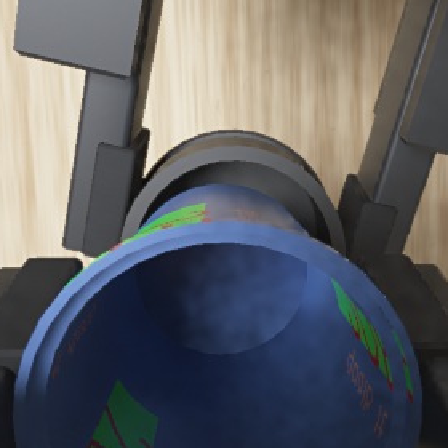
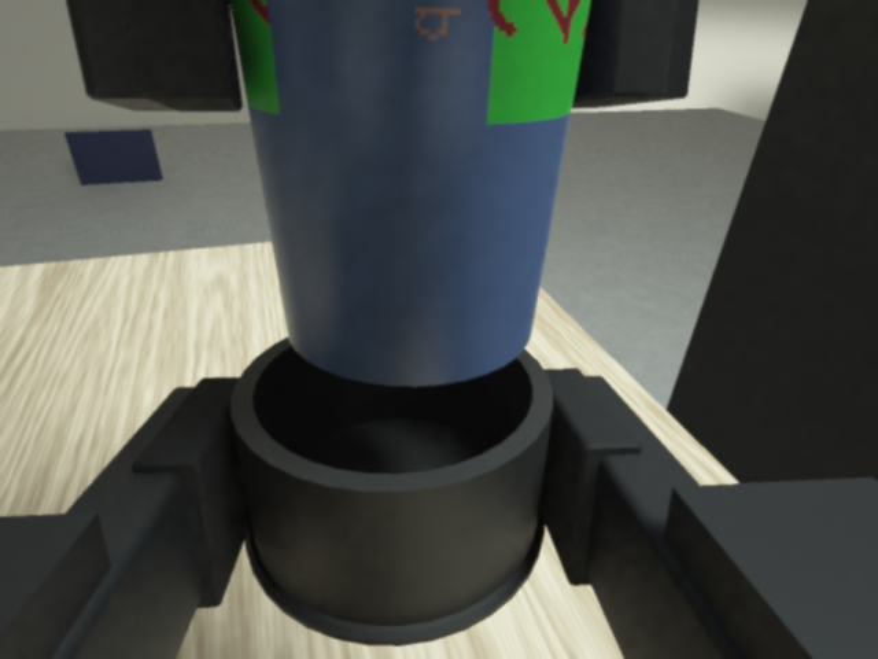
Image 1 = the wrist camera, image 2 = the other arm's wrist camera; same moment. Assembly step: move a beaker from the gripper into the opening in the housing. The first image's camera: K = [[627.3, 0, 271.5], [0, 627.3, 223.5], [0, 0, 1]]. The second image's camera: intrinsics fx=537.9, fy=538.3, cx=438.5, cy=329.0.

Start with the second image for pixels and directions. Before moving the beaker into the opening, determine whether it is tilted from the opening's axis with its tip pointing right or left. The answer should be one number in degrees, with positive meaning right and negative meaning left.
0
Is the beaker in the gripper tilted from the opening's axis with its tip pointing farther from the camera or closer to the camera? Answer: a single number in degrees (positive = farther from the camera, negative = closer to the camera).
1
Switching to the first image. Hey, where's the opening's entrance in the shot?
(234, 259)
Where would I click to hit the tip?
(222, 272)
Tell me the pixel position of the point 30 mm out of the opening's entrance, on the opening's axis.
(238, 311)
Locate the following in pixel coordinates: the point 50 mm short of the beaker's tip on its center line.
(222, 400)
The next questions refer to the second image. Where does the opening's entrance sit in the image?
(395, 379)
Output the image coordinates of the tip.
(410, 318)
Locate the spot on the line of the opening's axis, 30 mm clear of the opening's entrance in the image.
(391, 167)
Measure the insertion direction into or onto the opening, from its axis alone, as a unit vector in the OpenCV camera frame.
[-0.02, 0.89, 0.46]
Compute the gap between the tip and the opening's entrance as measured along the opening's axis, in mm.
10 mm
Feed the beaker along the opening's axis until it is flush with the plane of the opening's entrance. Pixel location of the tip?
(411, 377)
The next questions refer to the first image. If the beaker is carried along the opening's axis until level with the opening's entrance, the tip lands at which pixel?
(222, 258)
